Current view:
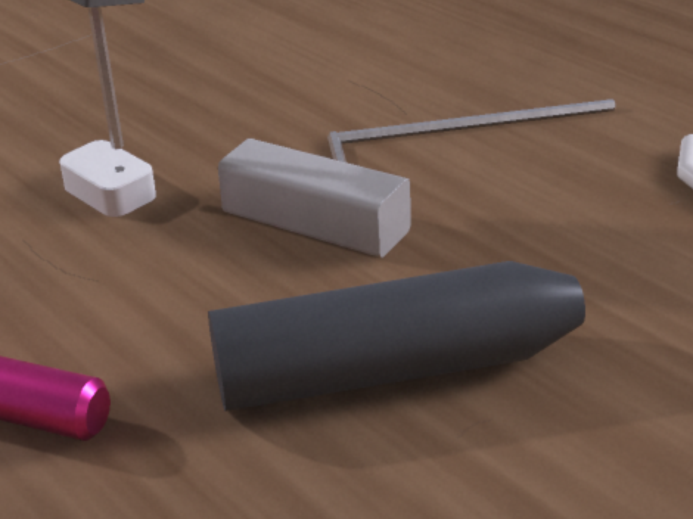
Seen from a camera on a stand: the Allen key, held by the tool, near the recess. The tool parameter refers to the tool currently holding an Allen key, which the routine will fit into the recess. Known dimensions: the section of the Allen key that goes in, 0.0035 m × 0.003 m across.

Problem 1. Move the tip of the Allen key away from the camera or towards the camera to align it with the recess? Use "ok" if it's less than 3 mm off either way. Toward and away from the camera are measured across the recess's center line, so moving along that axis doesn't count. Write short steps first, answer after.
Leading end at (117, 147), recess at (118, 169)
Gap along the axis ≈ 6.8 mm
Pushed straight in, it lands at (121, 168)
Its miss has a component of 0.7 px away from the camera
Scale that way ≈ 1.75 px/mm
Offset = 0.7 / 1.75 = 0.4 mm
Final answer: ok
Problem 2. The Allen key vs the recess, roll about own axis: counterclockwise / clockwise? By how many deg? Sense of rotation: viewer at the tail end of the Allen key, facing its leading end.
Unclear from this view: somewhere between 8° clockwise and 48° counterclockwise. I'd look again from closer, or from another side.
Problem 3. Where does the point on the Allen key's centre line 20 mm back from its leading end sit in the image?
(106, 83)
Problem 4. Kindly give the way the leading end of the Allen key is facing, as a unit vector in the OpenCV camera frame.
[0.11, 0.81, 0.58]
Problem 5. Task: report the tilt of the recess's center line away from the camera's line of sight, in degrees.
60
